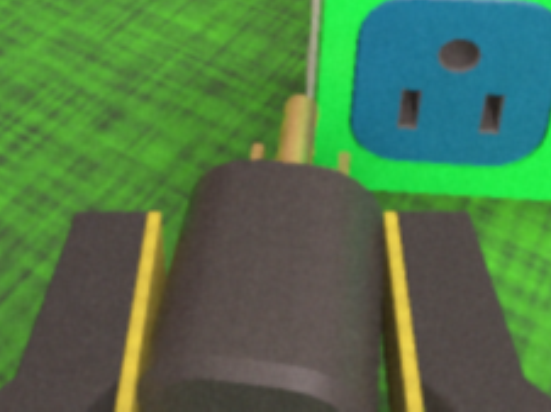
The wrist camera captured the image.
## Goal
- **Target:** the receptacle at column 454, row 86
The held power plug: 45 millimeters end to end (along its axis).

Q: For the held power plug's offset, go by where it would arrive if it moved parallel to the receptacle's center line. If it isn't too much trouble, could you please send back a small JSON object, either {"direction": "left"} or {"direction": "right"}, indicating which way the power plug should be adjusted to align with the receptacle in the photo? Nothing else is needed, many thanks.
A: {"direction": "right"}
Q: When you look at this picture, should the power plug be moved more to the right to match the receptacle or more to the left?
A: right
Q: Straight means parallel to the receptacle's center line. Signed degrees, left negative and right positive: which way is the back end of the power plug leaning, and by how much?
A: -5°
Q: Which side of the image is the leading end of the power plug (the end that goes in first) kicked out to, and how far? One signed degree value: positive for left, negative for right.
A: -5°
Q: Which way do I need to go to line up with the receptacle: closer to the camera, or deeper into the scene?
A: Closer to the camera.
